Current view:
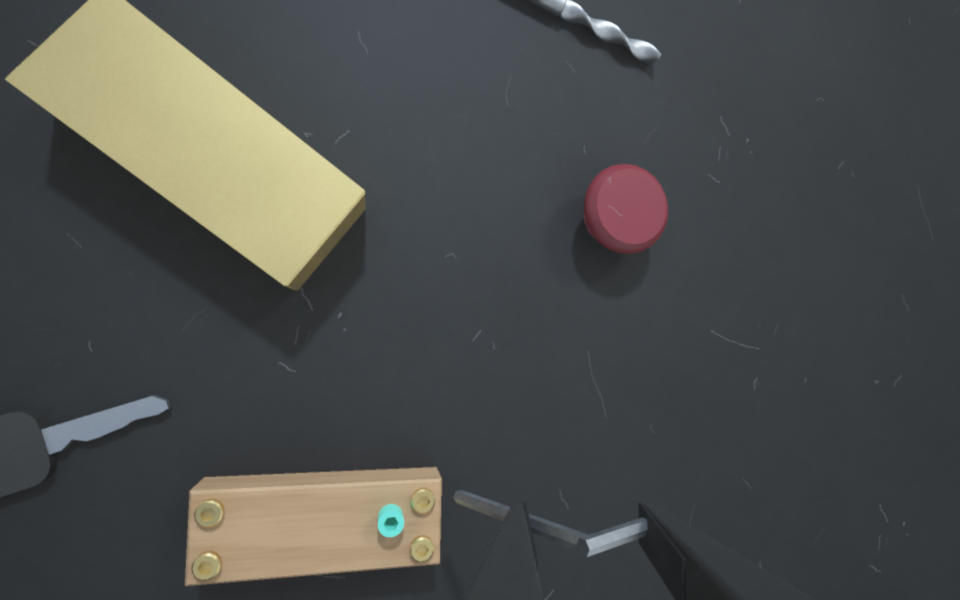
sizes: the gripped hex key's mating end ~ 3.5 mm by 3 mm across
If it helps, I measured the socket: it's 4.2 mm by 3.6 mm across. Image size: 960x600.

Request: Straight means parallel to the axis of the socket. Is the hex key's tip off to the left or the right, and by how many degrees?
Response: The left, 22°
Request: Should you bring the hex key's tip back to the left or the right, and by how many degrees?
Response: The right, 22°
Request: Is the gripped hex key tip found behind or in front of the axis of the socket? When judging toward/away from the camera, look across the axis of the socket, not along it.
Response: In front
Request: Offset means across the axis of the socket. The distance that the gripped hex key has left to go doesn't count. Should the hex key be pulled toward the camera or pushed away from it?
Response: pushed
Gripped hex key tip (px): (458, 496)
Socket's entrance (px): (391, 523)
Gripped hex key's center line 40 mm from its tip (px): (561, 534)
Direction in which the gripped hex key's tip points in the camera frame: [-0.56, 0.13, 0.82]
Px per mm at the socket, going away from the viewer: 3.6
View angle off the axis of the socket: 21 degrees
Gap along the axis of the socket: 0.0074 m
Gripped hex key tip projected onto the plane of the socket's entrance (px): (454, 487)
